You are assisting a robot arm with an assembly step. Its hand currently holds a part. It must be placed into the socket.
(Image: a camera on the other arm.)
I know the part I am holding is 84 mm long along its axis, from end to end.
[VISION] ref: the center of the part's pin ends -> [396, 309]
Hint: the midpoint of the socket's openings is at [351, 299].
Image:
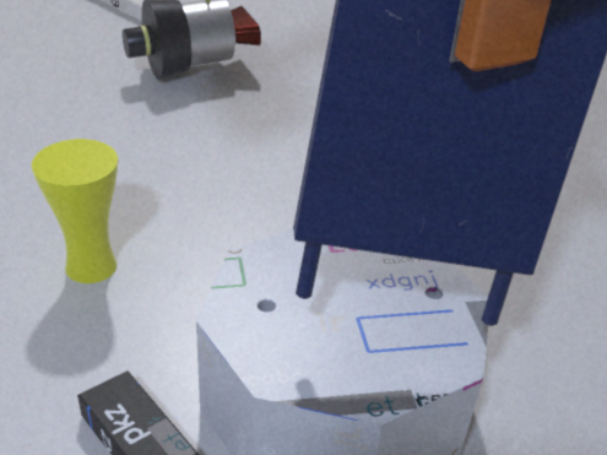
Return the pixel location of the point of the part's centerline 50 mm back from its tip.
[447, 110]
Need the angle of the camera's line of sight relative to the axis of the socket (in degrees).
49°
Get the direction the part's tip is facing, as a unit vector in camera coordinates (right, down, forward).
[-0.15, 0.88, 0.44]
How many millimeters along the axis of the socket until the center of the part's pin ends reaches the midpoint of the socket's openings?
12.9 mm
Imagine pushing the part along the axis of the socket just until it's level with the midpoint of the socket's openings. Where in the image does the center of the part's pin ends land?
[389, 346]
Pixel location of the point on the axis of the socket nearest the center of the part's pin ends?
[355, 263]
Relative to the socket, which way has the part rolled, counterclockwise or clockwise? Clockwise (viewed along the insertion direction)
Clockwise
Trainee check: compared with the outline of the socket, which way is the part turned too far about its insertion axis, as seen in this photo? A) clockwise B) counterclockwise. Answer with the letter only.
A
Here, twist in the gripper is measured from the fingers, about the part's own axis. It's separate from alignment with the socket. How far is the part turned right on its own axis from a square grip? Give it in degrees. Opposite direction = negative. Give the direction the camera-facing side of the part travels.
-24
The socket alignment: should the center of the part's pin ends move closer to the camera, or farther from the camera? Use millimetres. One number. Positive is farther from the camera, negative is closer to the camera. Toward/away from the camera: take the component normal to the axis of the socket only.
16.3
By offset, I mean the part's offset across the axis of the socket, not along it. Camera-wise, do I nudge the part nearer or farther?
farther
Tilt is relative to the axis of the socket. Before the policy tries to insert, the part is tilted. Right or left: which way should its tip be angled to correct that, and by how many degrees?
Right, 4 degrees
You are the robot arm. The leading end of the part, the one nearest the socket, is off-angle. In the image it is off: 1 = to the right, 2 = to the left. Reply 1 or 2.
2
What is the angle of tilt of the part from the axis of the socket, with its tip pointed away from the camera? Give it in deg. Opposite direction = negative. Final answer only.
-18
